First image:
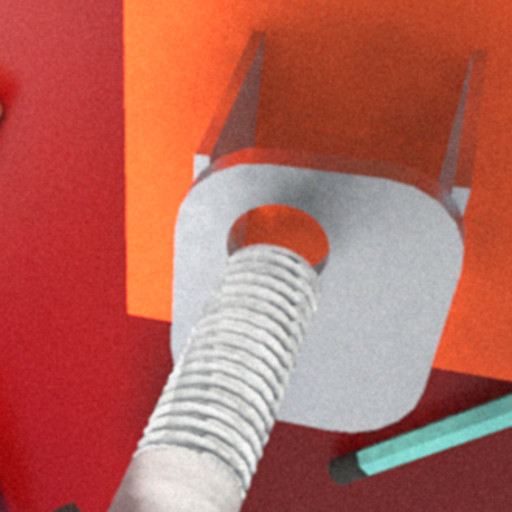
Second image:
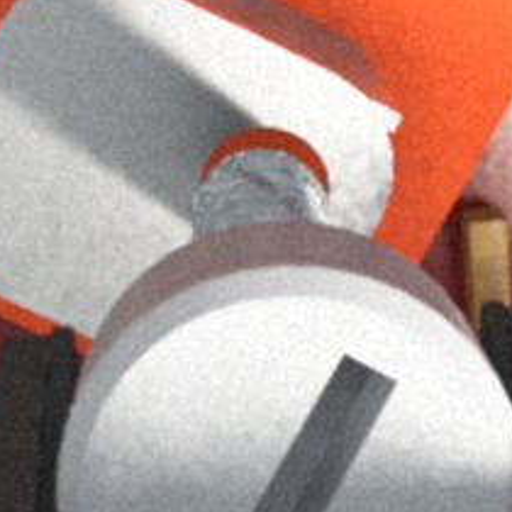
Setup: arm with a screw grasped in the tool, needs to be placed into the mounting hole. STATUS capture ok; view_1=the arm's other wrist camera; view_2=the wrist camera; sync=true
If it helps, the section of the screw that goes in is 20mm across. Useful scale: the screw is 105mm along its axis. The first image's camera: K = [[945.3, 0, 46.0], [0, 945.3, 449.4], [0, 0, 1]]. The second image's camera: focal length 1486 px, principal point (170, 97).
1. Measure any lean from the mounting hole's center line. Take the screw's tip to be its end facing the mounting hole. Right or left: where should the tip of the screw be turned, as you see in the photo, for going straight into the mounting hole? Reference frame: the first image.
left
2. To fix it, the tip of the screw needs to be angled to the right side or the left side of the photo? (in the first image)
It needs to be angled to the left side.
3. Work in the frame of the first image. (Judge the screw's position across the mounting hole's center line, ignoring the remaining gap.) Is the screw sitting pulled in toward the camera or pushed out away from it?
Pushed out away from the camera, 0.8 mm.
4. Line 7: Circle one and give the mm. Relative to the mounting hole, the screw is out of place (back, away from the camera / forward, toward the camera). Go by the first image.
Back, away from the camera, 0.8 mm
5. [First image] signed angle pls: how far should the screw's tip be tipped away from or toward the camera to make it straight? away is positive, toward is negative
+5°
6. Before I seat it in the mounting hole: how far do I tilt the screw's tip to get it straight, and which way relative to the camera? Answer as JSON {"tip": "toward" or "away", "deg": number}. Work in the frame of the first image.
{"tip": "away", "deg": 5}
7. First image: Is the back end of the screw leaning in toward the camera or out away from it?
away
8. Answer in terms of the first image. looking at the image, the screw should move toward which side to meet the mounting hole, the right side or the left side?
the left side
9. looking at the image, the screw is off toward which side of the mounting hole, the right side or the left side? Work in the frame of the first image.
the right side
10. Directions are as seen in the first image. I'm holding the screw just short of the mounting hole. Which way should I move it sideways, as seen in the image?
Left.
